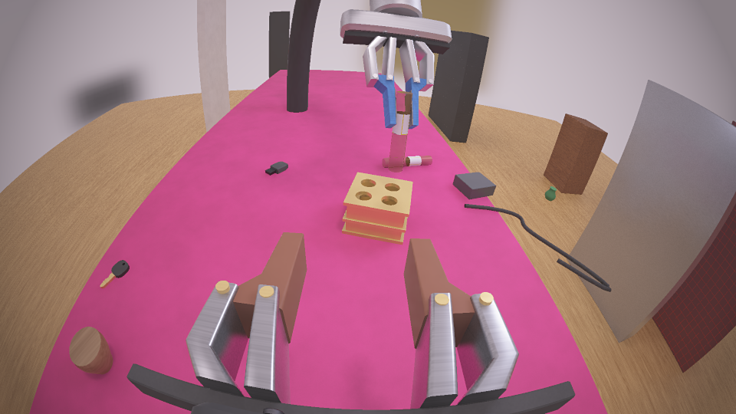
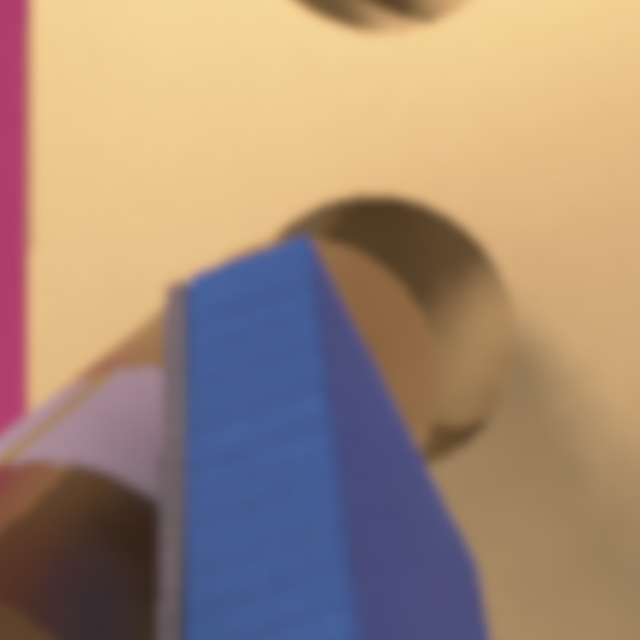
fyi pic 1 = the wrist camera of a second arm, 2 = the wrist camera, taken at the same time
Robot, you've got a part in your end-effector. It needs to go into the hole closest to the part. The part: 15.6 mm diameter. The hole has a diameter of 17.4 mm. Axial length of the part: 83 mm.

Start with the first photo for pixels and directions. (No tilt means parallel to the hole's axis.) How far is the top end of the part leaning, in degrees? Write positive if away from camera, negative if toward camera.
+4°

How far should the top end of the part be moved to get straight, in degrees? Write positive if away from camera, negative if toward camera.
-4°

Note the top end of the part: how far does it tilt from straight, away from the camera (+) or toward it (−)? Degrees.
4°
